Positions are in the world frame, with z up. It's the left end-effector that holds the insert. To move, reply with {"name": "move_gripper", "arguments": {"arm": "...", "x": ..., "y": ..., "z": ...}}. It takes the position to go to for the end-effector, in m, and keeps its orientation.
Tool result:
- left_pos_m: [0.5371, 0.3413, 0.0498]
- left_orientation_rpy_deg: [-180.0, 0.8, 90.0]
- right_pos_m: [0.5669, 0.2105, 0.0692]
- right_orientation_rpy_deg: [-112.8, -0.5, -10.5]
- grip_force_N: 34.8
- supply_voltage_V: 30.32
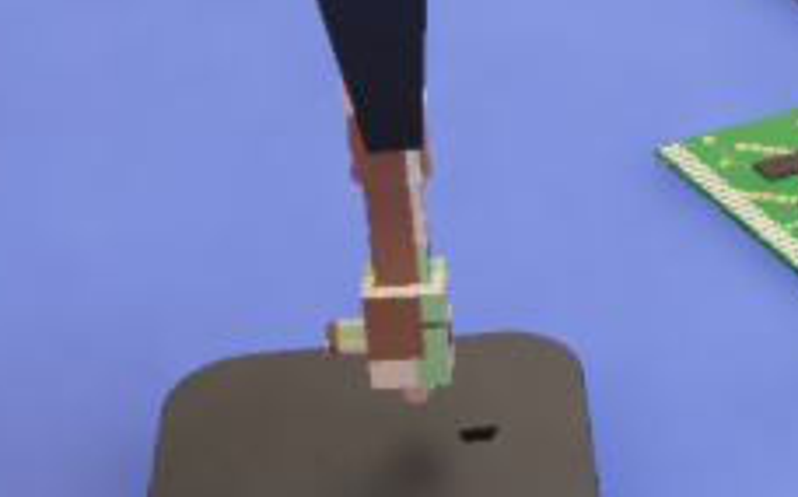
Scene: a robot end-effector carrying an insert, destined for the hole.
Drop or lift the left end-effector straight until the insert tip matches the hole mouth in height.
{"name": "move_gripper", "arguments": {"arm": "left", "x": 0.5371, "y": 0.3413, "z": 0.0465}}
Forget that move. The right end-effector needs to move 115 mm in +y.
{"name": "move_gripper", "arguments": {"arm": "right", "x": 0.5669, "y": 0.3255, "z": 0.0692}}
